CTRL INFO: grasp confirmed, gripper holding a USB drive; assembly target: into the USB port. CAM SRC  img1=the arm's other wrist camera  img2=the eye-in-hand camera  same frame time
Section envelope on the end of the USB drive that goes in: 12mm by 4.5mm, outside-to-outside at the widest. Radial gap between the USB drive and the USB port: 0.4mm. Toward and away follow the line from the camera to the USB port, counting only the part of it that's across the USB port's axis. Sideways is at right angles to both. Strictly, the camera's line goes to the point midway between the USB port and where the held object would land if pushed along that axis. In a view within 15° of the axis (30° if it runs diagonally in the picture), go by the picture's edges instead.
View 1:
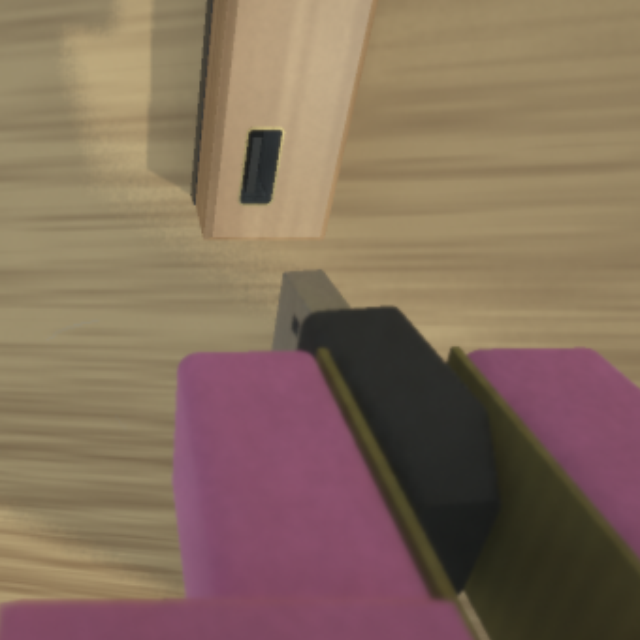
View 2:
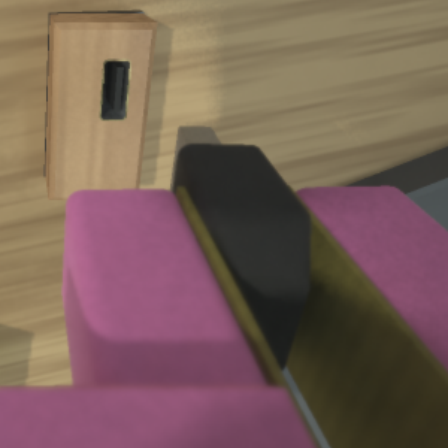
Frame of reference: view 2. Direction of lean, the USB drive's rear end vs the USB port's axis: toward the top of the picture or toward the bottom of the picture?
Down
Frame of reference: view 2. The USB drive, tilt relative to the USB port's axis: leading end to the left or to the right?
Right
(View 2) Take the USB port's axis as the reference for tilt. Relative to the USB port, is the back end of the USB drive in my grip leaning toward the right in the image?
No
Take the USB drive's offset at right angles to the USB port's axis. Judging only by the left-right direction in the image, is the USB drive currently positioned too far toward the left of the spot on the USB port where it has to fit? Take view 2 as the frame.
No
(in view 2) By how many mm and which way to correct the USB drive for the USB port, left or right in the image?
3 mm left
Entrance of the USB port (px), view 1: (260, 167)
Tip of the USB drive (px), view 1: (295, 315)
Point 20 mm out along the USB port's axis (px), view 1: (287, 228)
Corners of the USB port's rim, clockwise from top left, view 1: (249, 129), (283, 129), (270, 203), (239, 203)
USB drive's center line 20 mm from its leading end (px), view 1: (369, 437)
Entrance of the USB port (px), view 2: (115, 90)
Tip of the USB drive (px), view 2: (189, 164)
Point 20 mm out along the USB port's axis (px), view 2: (135, 120)
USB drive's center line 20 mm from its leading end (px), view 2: (225, 245)
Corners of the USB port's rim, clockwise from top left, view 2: (105, 60), (130, 60), (124, 119), (100, 119)
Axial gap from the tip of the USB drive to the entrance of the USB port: 40 mm
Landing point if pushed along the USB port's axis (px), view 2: (131, 90)
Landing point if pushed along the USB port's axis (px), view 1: (239, 168)
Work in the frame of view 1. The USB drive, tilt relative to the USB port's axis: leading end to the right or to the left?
Left
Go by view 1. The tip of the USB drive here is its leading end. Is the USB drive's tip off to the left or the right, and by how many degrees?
The left, 7°
